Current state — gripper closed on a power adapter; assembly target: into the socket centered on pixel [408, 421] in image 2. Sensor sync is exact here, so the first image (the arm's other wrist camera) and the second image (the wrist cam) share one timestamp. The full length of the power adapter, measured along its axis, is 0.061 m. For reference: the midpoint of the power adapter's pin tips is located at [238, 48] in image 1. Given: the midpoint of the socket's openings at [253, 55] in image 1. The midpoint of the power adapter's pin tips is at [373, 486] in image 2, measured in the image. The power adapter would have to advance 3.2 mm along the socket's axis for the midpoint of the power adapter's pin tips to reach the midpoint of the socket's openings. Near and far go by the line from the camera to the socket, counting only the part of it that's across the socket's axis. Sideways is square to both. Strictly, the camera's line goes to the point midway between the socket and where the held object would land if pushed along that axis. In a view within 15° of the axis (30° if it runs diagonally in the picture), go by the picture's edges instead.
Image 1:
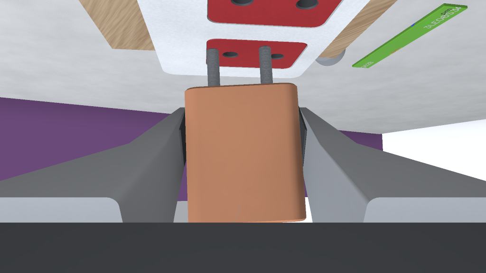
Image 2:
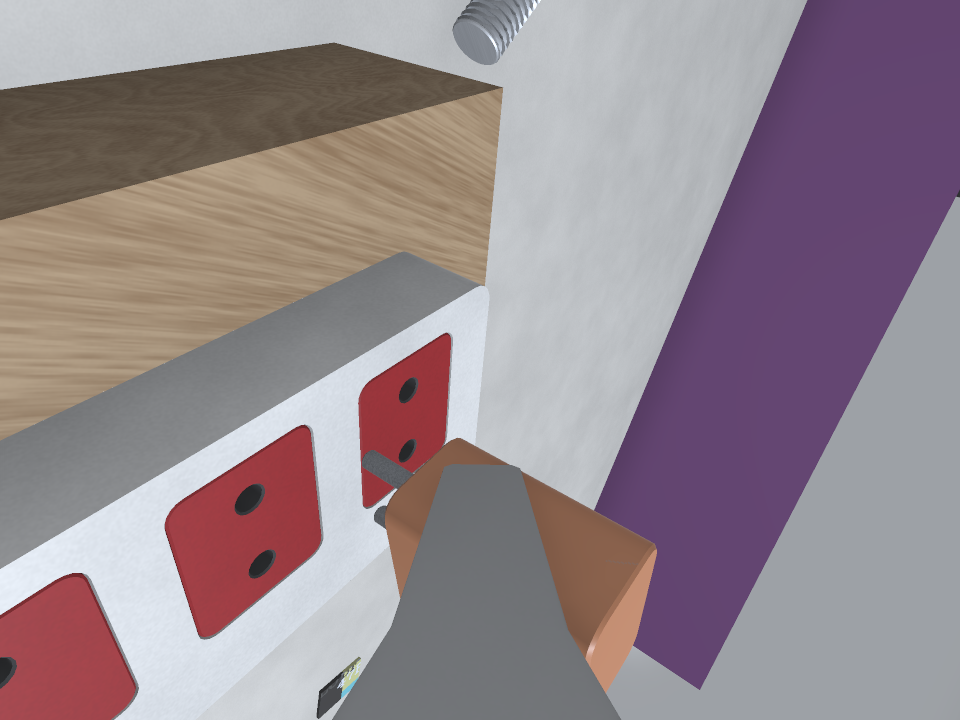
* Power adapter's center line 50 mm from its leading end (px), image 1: [245, 186]
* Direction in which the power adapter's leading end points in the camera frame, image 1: [-0.05, -0.99, 0.13]
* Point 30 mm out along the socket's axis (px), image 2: [512, 484]
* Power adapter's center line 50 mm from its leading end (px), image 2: [563, 609]
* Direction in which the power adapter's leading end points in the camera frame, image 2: [-0.79, -0.37, 0.48]
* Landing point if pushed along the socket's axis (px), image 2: [363, 479]
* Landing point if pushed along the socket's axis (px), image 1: [238, 40]

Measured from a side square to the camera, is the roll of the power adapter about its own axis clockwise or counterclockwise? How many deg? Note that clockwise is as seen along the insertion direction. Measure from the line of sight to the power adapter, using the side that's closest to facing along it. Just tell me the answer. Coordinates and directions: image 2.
Clockwise, 27°

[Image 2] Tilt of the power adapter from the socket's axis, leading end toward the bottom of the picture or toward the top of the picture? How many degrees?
Down, 1°

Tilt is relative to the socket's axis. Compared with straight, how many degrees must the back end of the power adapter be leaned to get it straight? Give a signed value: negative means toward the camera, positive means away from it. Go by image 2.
+2°

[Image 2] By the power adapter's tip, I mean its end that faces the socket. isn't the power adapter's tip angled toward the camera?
no

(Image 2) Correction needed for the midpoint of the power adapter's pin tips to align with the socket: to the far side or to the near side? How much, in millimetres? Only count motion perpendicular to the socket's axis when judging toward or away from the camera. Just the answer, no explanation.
Far side, 3 mm

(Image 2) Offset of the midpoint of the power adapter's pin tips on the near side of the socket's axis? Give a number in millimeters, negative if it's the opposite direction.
3

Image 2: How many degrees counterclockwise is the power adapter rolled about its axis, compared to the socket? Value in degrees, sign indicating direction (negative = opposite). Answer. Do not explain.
7
